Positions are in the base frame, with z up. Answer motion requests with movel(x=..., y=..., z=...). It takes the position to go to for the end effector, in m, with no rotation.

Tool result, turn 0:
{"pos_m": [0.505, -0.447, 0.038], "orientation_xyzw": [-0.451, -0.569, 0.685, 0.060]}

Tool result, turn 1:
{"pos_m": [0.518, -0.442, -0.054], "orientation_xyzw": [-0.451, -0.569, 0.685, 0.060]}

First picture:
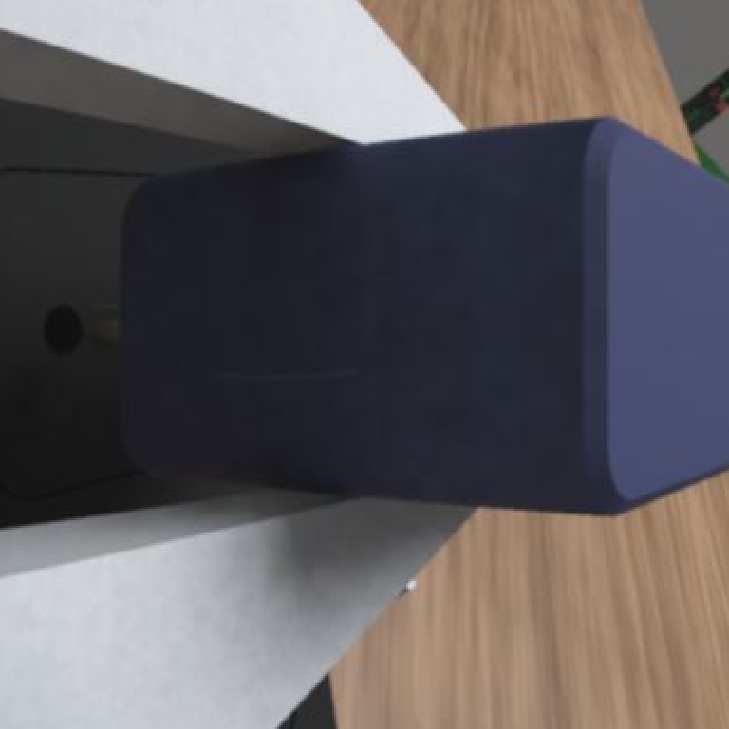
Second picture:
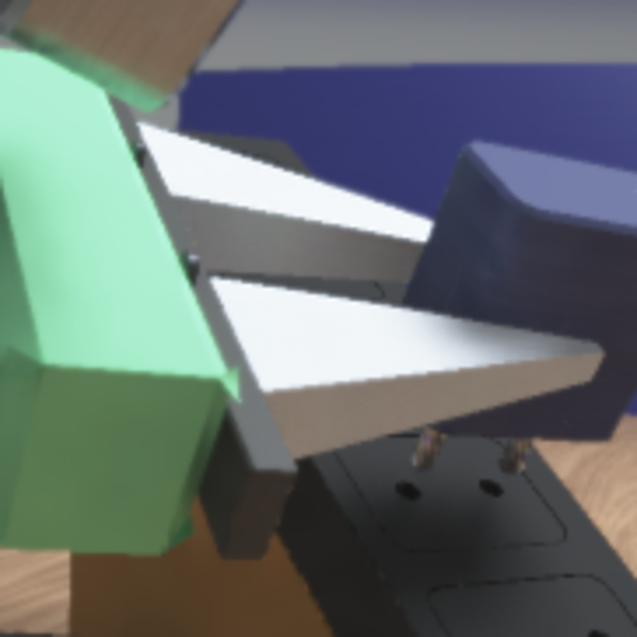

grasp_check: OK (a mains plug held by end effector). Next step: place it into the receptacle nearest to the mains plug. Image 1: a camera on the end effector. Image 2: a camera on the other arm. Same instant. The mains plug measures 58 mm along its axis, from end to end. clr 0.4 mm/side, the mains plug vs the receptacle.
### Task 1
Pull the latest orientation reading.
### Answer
[-0.451, -0.569, 0.685, 0.060]

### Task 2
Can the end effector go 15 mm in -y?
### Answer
movel(x=0.518, y=-0.457, z=-0.054)

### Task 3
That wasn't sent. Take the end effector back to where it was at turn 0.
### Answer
movel(x=0.505, y=-0.447, z=0.038)
